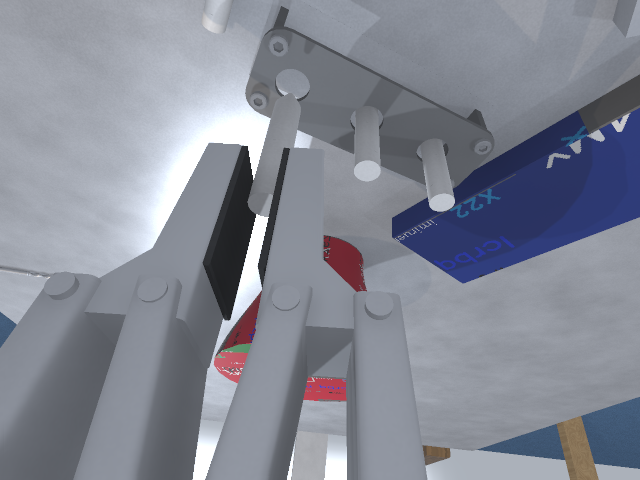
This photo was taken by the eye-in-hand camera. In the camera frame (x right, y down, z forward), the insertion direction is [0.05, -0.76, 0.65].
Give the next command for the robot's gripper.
It's lined up and straight, so push it straight in.
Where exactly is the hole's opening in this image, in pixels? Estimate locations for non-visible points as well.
(292, 86)
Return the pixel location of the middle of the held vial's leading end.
(290, 95)
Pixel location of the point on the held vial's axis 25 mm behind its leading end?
(280, 140)
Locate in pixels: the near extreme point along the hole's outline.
(296, 69)
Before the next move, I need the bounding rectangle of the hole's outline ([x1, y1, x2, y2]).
[274, 68, 309, 102]
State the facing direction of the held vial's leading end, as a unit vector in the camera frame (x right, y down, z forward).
[0.05, -0.76, 0.65]
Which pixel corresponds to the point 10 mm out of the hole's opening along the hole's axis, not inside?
(288, 101)
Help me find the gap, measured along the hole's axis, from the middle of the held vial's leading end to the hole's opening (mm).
6.4
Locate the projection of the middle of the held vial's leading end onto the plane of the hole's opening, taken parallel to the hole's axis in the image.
(292, 86)
